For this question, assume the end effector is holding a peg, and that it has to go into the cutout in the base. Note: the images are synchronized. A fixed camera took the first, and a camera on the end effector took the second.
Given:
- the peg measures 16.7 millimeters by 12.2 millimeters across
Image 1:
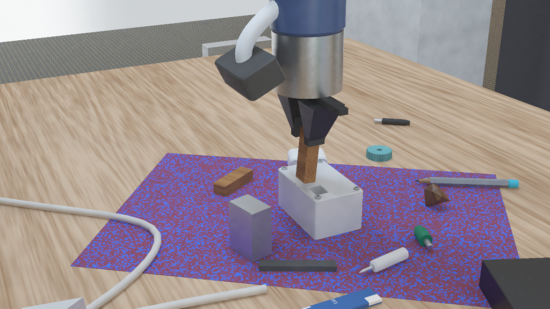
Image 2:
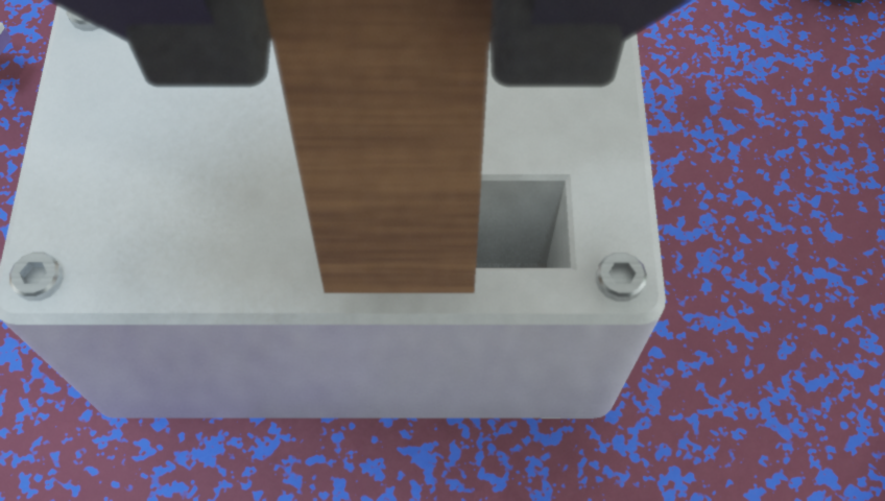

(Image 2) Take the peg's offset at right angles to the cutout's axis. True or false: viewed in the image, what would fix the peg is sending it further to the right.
True
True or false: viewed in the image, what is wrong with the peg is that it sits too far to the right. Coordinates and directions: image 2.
False
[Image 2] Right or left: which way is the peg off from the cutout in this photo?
It's off to the left.
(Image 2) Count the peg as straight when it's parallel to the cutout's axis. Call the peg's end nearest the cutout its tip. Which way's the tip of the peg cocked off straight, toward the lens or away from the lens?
Toward
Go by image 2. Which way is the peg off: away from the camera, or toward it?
toward
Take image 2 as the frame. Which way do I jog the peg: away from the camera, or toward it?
away
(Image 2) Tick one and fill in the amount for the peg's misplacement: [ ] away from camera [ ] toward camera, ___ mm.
Toward camera, 7.7 mm
